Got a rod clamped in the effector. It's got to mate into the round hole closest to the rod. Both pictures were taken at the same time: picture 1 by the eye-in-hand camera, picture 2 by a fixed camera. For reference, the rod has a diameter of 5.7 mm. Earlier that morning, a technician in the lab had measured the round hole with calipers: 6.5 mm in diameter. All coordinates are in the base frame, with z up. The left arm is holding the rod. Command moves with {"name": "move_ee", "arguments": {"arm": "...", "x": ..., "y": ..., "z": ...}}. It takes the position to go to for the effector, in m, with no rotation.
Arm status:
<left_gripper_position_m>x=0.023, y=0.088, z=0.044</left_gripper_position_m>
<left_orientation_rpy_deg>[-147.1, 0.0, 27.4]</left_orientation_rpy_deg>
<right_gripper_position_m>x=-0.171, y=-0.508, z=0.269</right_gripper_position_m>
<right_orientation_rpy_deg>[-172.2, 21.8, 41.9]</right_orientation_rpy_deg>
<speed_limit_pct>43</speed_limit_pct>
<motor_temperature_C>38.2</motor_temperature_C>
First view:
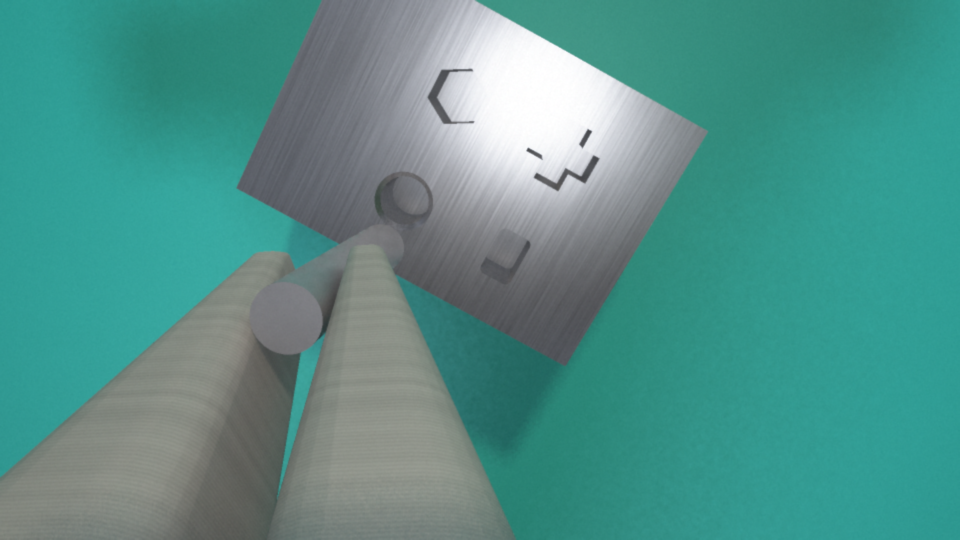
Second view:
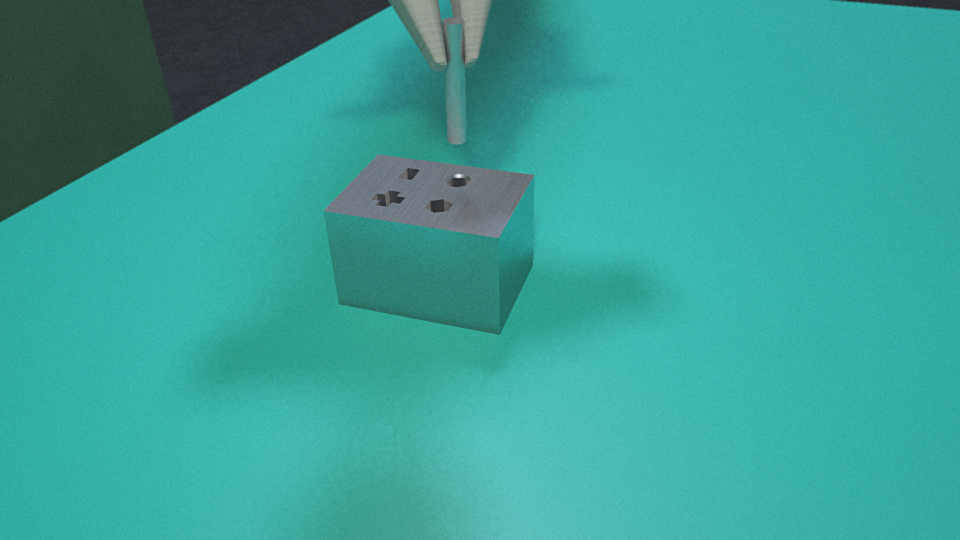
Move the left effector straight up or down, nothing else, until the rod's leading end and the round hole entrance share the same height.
{"name": "move_ee", "arguments": {"arm": "left", "x": 0.023, "y": 0.088, "z": 0.033}}
